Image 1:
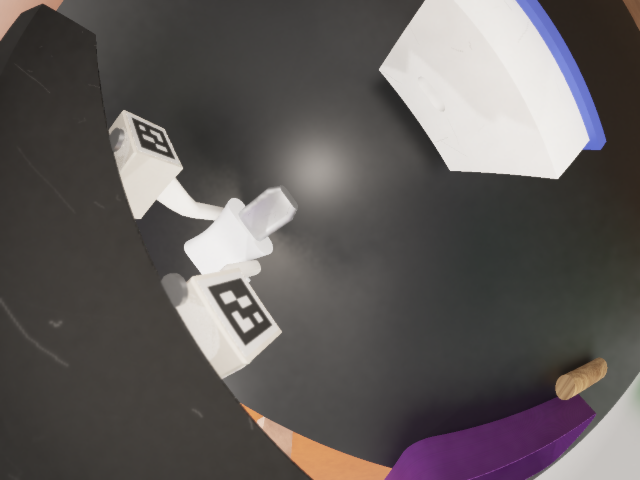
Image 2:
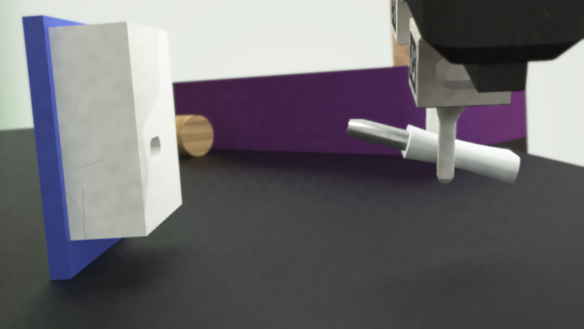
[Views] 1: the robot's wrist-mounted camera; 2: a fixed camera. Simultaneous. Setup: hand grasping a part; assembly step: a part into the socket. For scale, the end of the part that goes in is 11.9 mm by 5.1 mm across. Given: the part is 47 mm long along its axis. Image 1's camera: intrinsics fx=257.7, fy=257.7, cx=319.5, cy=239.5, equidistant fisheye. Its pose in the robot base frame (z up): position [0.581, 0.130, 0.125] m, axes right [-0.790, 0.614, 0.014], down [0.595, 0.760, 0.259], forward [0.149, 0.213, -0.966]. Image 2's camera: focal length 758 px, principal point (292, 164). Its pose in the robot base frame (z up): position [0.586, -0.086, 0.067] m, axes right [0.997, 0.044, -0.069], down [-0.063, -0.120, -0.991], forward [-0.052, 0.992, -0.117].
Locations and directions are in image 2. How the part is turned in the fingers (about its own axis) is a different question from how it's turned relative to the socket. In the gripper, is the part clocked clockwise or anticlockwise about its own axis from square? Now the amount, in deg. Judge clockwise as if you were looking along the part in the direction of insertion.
Clockwise, 16.8°
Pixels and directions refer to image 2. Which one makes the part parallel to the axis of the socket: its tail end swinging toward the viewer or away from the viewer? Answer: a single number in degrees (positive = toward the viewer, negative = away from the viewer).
-0.9
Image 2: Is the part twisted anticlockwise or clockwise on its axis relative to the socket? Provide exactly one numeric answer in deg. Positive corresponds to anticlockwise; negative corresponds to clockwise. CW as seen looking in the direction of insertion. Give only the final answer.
2.0
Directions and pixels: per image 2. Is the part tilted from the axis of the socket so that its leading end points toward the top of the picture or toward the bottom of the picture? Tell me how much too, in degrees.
Up, 17.9°
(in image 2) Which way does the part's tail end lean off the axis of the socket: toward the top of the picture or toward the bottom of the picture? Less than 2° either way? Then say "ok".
Down
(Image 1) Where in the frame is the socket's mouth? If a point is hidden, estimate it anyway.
(431, 94)
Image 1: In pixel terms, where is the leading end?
(289, 197)
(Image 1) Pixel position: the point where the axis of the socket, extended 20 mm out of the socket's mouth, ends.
(385, 125)
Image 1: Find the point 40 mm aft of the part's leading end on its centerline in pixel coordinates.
(212, 256)
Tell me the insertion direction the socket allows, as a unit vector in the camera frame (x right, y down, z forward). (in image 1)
[0.79, -0.60, -0.15]
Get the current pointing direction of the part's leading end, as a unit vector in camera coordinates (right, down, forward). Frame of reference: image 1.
[0.78, -0.46, -0.43]
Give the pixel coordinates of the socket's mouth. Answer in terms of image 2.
(155, 148)
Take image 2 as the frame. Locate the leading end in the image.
(348, 126)
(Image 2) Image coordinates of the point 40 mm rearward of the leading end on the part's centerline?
(485, 160)
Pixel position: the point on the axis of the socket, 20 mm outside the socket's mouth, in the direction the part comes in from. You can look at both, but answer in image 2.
(224, 144)
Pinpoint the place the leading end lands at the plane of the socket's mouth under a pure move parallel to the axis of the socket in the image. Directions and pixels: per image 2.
(154, 138)
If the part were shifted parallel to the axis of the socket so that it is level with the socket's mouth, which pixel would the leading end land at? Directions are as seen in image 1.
(435, 91)
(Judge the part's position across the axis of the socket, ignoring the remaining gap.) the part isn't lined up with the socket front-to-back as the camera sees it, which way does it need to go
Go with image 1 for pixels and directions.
back, away from the camera
